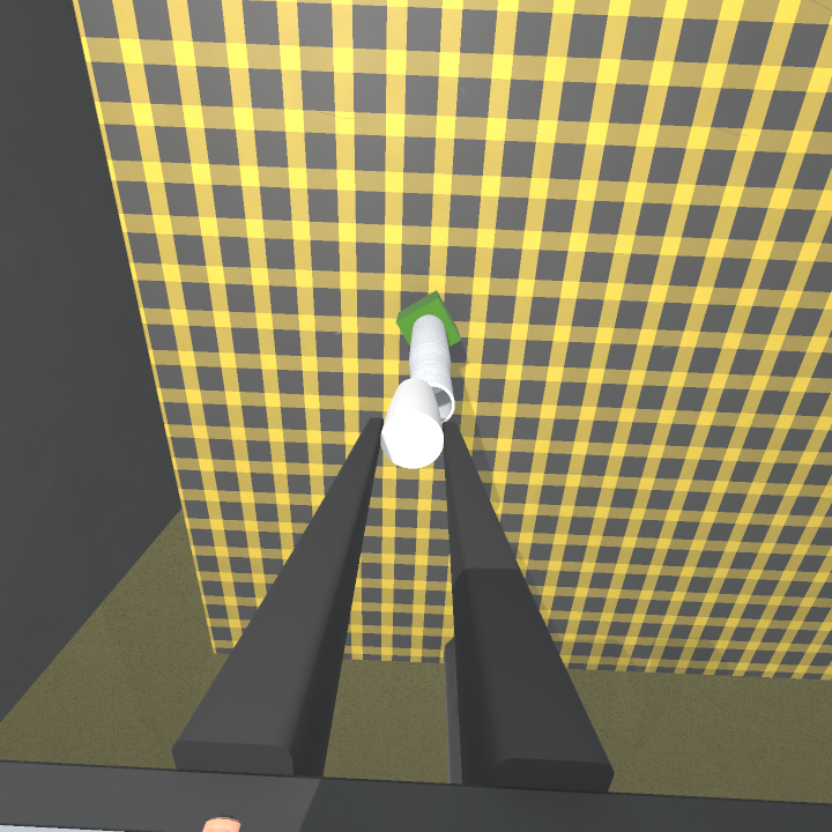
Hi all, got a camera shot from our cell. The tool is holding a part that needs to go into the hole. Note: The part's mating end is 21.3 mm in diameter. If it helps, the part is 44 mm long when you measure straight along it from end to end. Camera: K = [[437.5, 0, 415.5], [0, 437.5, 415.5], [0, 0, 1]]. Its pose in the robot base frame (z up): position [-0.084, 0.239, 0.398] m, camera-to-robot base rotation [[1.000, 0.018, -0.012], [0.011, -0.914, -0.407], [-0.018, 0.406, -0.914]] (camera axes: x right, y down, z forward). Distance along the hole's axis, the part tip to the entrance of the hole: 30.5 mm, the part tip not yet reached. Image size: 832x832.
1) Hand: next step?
Shift the part 8 mm right and 17 mm to the far side. Then guide it straight in.

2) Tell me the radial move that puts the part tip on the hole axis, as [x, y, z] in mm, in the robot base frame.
[8.4, -16.9, 0.0]

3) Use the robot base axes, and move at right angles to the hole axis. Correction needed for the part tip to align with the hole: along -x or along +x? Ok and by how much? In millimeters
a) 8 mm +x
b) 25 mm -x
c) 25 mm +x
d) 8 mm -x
a

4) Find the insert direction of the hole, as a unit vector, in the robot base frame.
[0.00, 0.00, -1.00]

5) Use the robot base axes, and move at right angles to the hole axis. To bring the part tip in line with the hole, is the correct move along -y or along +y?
-y
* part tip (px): (414, 396)
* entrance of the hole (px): (431, 405)
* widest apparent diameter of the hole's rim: 41 px
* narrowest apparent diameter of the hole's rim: 38 px
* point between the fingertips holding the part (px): (412, 426)
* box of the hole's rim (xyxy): [411, 386, 451, 424]
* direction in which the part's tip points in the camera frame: [0.02, -0.39, 0.92]
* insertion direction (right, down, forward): [0.02, -0.41, 0.91]
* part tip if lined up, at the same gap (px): (432, 431)
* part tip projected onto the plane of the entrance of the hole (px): (415, 374)
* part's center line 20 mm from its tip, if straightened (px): (413, 414)
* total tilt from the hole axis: 1 degree
